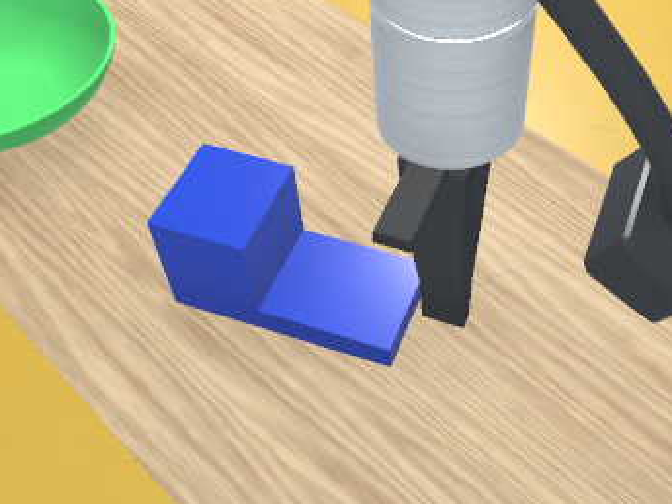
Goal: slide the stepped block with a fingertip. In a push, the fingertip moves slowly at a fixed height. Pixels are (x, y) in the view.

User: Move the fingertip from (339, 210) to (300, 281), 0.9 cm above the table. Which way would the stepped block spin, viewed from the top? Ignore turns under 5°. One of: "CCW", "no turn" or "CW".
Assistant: CW
